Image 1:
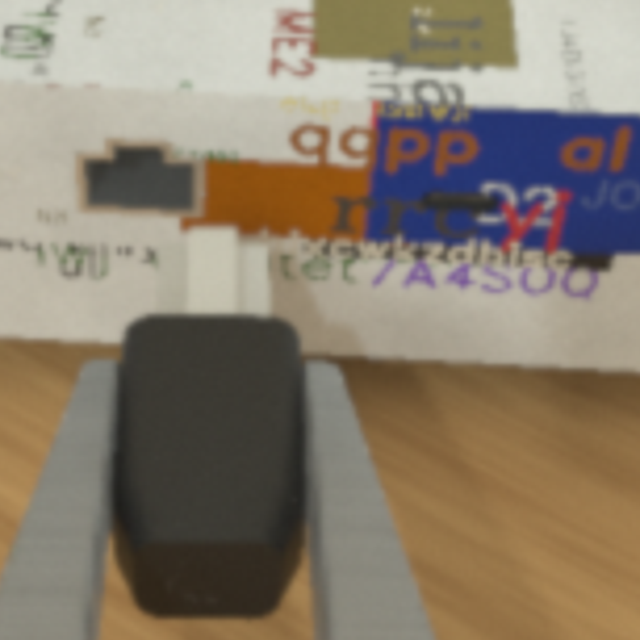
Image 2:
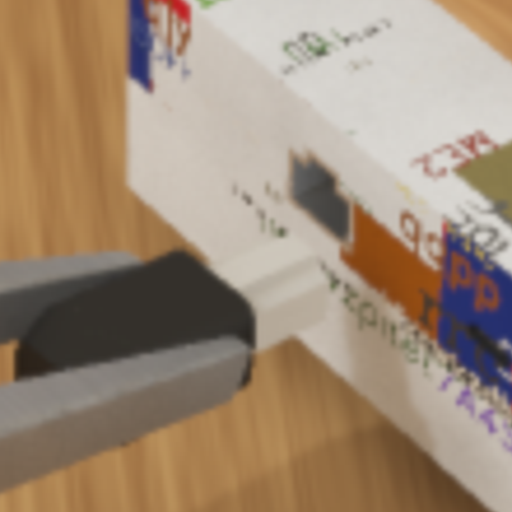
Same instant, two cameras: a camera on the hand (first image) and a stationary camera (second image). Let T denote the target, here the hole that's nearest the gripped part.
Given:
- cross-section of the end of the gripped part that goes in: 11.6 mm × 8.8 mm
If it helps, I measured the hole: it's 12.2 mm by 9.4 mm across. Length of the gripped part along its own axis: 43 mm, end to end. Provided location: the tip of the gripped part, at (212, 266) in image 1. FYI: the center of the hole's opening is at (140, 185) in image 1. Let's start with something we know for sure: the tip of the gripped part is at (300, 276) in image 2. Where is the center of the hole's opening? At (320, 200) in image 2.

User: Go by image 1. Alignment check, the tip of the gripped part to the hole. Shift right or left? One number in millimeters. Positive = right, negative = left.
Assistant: -8.8

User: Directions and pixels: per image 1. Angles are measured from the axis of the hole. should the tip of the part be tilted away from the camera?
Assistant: no

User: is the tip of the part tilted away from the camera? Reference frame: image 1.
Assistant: yes

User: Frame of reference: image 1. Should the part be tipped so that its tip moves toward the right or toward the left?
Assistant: Its tip should move toward the right.

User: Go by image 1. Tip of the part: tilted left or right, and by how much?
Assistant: Left by 3°

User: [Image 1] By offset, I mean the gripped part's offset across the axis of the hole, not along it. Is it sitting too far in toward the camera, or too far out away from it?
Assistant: Too far out away from it

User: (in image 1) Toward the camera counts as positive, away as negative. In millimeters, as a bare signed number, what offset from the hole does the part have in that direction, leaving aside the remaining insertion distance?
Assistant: -1.2
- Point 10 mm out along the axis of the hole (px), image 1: (131, 249)
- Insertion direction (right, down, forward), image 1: [0.06, -0.71, 0.70]
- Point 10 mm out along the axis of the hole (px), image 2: (260, 229)
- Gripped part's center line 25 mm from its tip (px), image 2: (153, 344)
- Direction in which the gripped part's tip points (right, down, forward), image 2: [0.77, -0.43, 0.46]
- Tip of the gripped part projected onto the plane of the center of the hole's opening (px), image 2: (360, 246)
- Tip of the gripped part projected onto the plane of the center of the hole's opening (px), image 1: (218, 202)

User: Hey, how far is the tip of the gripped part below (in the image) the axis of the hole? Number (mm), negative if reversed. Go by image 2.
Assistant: 7.7
